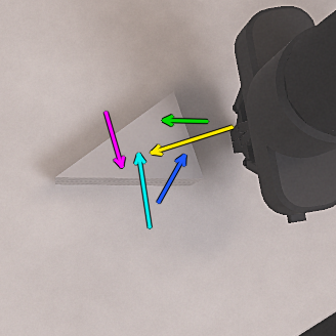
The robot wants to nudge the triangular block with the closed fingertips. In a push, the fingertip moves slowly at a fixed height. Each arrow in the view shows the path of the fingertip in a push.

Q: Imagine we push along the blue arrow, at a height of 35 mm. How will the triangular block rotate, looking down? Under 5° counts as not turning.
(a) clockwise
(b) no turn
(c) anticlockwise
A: c
